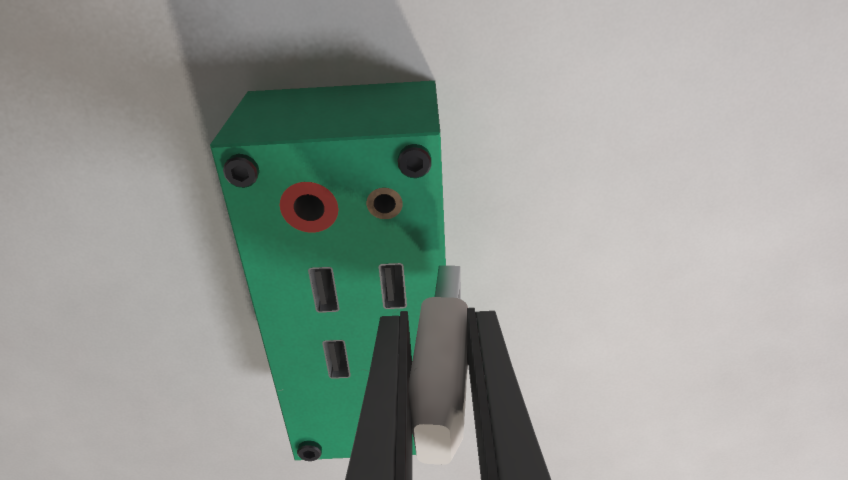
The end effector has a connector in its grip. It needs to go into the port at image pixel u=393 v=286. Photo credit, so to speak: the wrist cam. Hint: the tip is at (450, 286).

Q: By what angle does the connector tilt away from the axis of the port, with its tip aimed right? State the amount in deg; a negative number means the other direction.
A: 7
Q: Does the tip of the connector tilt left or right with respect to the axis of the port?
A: right
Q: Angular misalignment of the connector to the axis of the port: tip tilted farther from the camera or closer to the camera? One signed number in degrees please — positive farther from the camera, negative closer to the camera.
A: -4
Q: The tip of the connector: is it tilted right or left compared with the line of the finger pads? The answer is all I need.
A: right
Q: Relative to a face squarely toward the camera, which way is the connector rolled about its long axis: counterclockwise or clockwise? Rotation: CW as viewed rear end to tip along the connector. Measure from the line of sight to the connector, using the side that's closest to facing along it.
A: counterclockwise
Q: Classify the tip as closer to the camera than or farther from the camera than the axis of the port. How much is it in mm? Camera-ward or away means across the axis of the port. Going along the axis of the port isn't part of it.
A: closer, 7.3 mm
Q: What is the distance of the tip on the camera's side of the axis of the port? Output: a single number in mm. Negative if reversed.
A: 7.3
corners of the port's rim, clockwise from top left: (380, 265), (401, 264), (405, 306), (384, 307)
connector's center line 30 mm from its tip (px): (437, 402)
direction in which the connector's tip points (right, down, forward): [0.11, -0.60, 0.79]
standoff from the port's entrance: 10.0 mm
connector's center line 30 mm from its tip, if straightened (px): (459, 393)
